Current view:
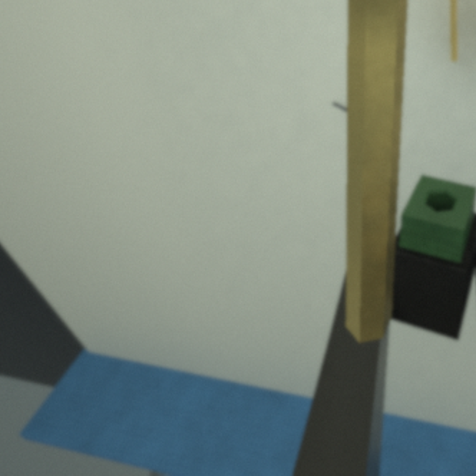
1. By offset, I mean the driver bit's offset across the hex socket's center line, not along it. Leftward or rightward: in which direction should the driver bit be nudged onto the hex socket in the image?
Rightward
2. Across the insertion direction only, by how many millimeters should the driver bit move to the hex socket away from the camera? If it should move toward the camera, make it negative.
+31.9 mm
